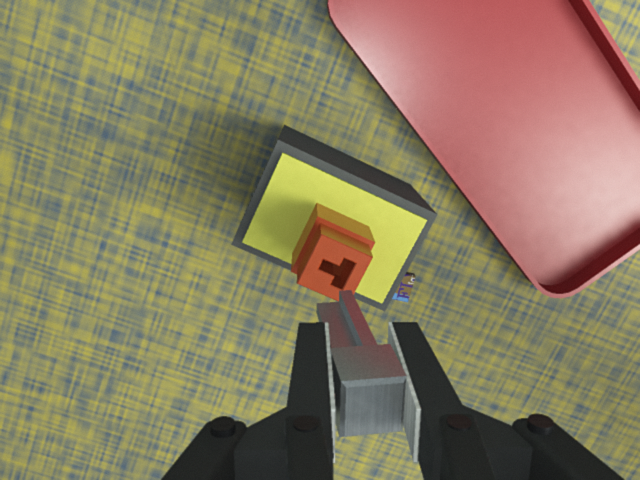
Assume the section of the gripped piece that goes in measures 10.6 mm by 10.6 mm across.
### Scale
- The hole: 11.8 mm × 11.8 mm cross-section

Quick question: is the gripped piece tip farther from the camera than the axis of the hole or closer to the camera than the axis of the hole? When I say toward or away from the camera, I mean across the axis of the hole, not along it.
closer
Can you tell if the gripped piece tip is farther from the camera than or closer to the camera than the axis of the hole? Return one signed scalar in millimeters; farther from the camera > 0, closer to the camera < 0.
-3.9
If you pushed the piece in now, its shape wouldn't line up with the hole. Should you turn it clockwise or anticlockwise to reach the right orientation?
Turn it clockwise.
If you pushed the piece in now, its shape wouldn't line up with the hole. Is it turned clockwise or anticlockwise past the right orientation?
It's turned anticlockwise past it.
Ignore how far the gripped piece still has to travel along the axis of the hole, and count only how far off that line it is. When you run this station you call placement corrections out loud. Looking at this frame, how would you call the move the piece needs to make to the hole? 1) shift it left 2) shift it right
2
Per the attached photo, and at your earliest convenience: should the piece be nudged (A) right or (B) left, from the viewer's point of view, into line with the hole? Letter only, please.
A
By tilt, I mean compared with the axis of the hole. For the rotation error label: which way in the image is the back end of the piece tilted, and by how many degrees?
Right, 7°
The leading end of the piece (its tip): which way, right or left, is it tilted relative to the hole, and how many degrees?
Left, 7°
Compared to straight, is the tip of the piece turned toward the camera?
Yes
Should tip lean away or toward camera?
away
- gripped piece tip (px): [333, 306]
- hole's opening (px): [334, 270]
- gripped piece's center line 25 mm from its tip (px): [350, 349]
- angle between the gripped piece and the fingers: 8 degrees
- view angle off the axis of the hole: 20 degrees
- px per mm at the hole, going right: 2.7
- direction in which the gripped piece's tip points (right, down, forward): [-0.15, -0.34, 0.93]
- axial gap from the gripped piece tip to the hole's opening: 42.7 mm
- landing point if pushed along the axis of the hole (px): [328, 261]
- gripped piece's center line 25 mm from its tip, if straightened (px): [337, 344]
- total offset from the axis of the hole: 4.4 mm
